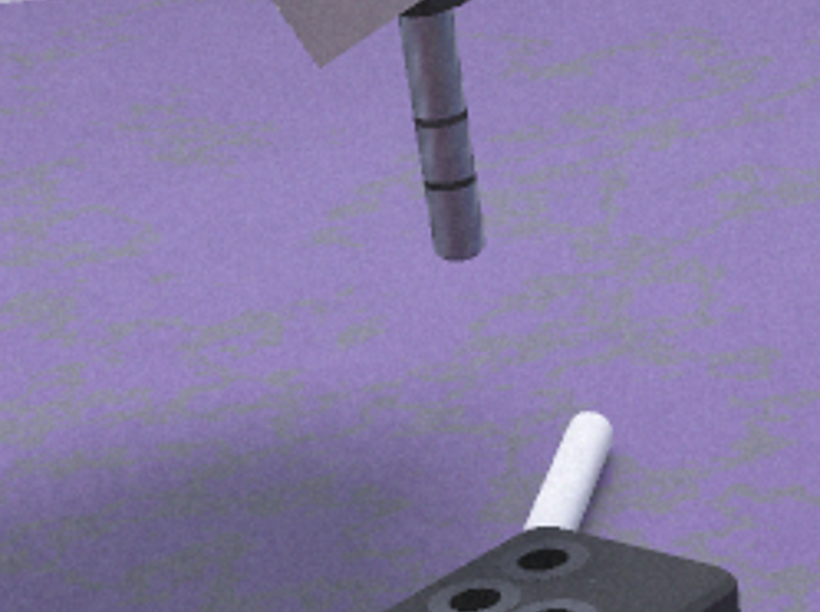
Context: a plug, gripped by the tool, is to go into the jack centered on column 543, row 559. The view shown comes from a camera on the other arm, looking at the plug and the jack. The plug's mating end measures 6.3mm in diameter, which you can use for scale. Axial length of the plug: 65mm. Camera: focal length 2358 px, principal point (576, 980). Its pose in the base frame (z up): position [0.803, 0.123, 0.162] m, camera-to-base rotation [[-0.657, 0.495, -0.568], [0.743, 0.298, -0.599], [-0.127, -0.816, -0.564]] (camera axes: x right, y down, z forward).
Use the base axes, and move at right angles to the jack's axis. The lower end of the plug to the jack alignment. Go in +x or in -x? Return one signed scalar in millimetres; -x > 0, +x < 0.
+2
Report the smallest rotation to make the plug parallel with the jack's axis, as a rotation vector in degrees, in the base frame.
[3, -3, 0]
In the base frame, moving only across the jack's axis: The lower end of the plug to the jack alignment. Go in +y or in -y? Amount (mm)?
4 mm +y
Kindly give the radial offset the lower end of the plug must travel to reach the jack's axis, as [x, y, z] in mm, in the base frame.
[-1.9, 4.4, 0.0]
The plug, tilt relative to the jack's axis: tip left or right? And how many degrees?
0 degrees
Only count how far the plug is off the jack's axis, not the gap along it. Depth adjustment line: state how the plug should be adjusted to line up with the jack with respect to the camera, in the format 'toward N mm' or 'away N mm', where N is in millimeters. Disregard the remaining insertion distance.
toward 2 mm
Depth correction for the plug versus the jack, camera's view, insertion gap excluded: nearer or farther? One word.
nearer
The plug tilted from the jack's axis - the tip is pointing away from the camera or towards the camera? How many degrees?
4 degrees away
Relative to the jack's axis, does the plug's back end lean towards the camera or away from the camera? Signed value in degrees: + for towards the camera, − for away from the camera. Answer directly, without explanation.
+4
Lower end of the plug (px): (461, 254)
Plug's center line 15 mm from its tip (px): (442, 131)
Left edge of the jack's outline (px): (517, 563)
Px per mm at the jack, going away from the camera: 3.2
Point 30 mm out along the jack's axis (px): (510, 337)
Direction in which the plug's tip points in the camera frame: [0.11, 0.77, 0.62]
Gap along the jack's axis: 41 mm
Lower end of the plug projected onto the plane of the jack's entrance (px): (508, 559)
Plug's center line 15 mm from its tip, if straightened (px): (441, 128)
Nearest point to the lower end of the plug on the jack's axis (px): (497, 253)
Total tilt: 4 degrees
